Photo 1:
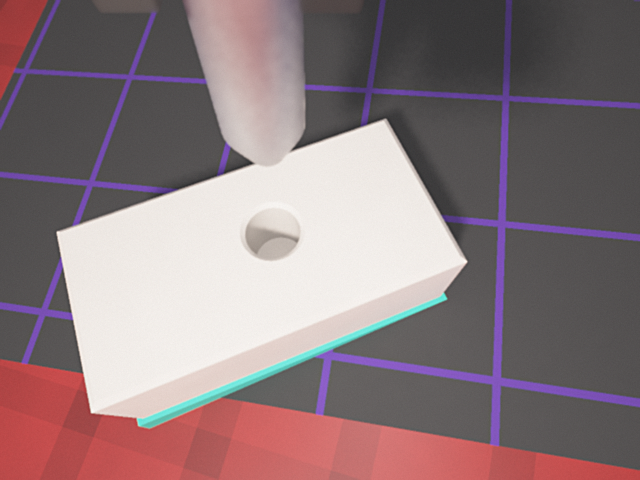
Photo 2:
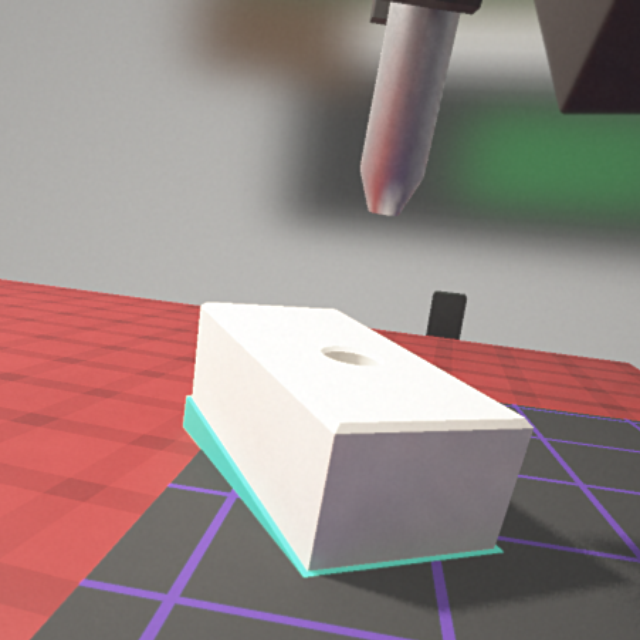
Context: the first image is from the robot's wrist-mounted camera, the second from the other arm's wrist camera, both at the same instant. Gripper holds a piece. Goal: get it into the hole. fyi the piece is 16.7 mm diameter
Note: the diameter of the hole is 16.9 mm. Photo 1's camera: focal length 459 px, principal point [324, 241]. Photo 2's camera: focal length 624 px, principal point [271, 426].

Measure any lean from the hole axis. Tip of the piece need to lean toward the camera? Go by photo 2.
Yes
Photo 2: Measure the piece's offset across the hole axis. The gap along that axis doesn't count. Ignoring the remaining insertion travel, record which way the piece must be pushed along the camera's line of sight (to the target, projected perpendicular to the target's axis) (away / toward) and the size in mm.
Away, 4 mm
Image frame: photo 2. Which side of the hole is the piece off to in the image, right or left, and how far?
Right, 1 mm
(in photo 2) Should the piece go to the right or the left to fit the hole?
It should go to the left.
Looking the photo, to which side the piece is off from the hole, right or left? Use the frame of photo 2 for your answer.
Right
